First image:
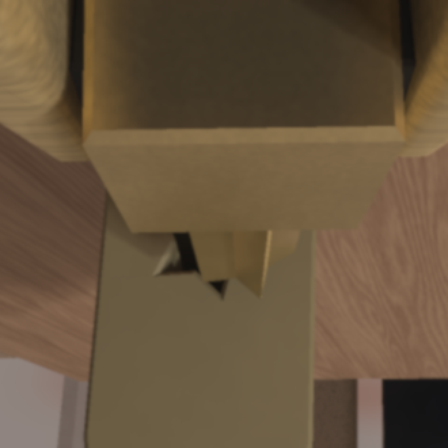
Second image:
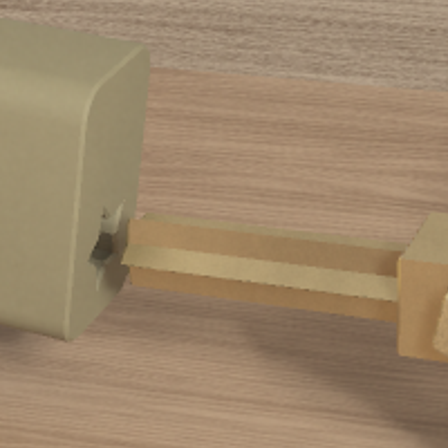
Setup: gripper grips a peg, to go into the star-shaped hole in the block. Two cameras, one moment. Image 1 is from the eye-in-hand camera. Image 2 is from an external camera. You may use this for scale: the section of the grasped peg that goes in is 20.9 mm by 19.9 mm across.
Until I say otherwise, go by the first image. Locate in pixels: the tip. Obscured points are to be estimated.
(244, 253)
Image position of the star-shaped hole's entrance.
(206, 242)
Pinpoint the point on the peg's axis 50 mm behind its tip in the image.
(243, 185)
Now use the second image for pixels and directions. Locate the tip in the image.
(131, 246)
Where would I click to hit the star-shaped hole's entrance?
(105, 244)
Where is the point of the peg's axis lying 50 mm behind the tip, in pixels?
(311, 269)
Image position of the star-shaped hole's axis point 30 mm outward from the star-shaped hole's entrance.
(208, 267)
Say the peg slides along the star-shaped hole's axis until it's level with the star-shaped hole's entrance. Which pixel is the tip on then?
(95, 238)
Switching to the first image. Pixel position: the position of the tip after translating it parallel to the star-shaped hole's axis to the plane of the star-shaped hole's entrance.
(244, 267)
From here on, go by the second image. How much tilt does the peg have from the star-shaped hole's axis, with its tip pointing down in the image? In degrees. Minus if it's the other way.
5
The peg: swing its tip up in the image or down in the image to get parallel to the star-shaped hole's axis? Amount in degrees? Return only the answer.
up, 5°
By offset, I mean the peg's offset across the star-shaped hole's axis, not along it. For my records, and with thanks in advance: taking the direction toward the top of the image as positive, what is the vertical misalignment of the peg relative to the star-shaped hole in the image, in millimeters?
+1.0 mm
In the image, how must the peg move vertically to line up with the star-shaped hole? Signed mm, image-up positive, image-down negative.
-1.0 mm
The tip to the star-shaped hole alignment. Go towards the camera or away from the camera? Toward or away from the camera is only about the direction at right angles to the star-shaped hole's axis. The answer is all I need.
away
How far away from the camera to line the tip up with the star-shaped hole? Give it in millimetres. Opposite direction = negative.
10.8
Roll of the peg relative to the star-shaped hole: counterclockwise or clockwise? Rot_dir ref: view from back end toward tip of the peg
counterclockwise
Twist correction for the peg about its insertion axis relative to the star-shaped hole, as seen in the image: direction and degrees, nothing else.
clockwise 3°
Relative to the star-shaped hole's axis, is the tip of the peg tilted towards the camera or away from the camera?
away
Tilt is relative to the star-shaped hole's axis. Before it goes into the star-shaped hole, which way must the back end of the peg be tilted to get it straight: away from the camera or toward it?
The back end must be tilted 3° away from the camera.
